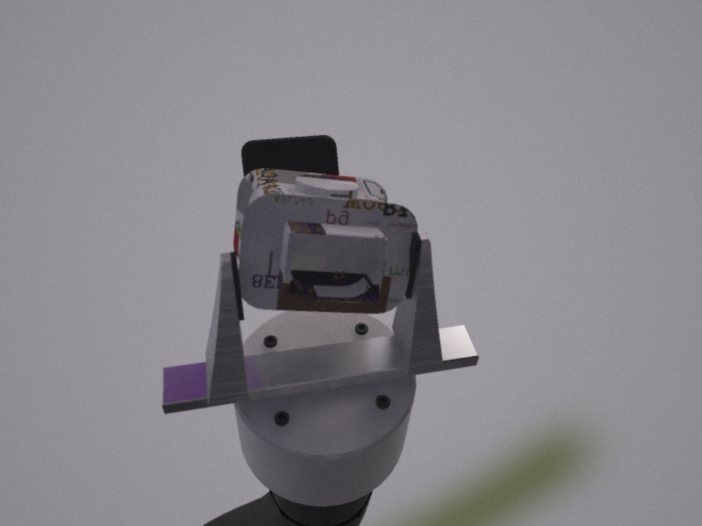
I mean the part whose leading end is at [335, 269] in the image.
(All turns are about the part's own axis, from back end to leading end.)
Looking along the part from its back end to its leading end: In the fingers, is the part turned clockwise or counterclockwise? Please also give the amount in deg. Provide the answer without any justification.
counterclockwise, 10.7°
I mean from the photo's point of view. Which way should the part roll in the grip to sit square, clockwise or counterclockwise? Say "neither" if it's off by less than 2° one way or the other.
counterclockwise
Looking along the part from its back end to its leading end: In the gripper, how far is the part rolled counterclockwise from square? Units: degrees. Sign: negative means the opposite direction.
+10.7
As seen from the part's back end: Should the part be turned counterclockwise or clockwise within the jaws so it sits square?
clockwise
